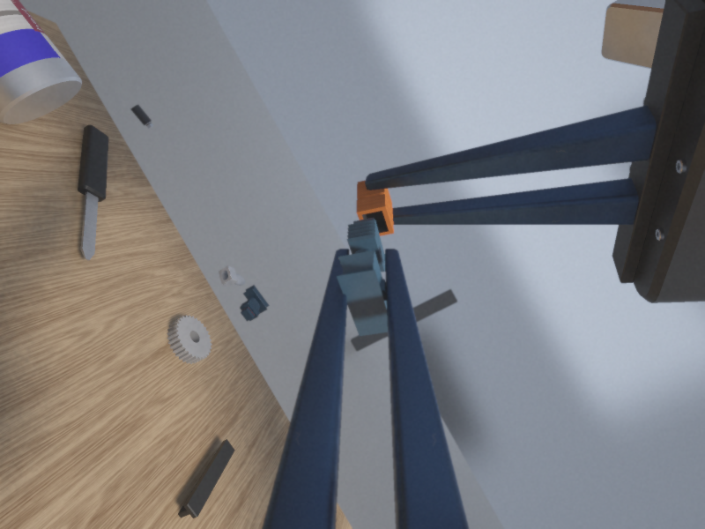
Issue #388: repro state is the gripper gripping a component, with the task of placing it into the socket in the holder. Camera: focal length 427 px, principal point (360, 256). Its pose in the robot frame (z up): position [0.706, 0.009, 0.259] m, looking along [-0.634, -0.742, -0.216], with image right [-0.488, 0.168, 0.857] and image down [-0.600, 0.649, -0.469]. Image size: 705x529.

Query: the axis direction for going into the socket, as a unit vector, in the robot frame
[0.00, -0.98, 0.21]

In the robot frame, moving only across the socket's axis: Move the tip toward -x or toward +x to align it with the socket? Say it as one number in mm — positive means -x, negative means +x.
2.2

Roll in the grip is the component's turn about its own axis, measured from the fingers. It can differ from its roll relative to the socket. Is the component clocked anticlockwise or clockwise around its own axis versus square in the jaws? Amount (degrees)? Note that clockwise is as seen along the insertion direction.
Anticlockwise, 13°

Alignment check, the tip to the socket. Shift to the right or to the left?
Right

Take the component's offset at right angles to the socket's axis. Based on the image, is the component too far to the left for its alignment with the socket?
Yes

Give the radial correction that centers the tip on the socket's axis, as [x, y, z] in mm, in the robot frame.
[-2.2, 0.7, 3.3]

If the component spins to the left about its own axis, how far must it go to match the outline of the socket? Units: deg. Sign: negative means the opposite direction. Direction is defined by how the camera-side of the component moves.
2

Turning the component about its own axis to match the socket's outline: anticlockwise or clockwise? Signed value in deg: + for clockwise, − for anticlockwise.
-2

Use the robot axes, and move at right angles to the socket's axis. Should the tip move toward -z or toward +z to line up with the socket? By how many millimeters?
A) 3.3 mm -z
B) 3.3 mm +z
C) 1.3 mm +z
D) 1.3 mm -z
B

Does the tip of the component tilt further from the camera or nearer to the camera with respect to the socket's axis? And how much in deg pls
Further, 6°

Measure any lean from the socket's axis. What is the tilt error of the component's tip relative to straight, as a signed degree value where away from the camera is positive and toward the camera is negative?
+6°

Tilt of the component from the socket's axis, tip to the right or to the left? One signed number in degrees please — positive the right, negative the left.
0

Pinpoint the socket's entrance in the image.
(375, 223)

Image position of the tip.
(367, 230)

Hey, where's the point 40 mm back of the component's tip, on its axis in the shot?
(366, 293)

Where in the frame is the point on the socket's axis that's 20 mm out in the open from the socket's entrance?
(376, 254)

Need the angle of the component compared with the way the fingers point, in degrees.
0°

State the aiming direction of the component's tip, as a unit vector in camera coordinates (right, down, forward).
[0.02, -0.65, 0.76]

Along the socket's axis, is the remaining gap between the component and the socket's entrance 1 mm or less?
No

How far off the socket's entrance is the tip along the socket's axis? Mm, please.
5.1 mm

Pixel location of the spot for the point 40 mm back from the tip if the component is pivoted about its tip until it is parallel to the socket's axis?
(366, 300)

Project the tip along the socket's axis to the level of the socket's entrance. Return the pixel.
(367, 222)
